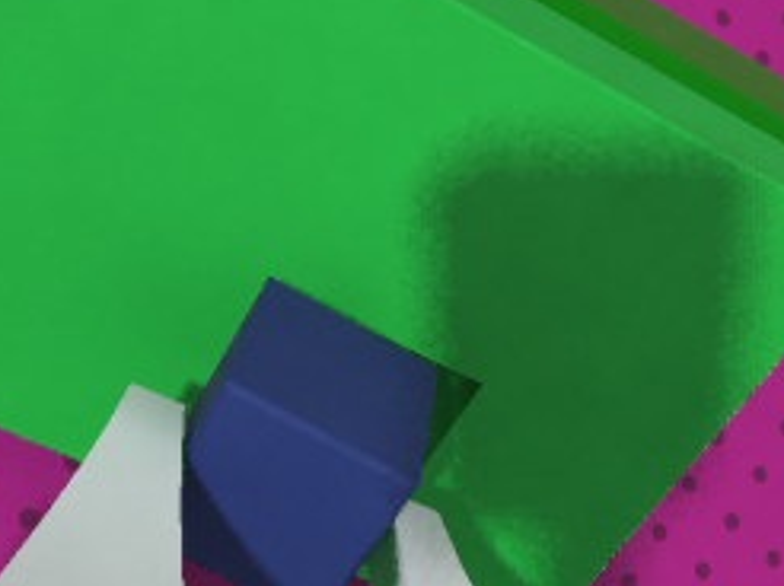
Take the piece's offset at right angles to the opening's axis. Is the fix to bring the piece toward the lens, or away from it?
Away from the lens, 8.6 mm.

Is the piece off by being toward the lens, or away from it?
Toward the lens, 8.6 mm.

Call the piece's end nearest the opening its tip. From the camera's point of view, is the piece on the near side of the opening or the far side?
The near side.

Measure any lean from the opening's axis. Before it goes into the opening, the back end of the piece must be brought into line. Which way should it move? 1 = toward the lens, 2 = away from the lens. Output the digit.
2

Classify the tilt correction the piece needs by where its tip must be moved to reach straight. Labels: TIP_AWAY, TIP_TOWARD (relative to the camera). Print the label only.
TIP_TOWARD

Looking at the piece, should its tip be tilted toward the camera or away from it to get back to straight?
toward

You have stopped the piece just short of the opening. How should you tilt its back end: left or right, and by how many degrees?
Right, 9°

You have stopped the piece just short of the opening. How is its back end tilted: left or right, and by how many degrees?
Left, 9°

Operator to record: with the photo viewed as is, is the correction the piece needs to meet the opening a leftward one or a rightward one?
Rightward

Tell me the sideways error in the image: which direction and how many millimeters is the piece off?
Left, 5.3 mm

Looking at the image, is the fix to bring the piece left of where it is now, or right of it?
The fix is to bring it right.
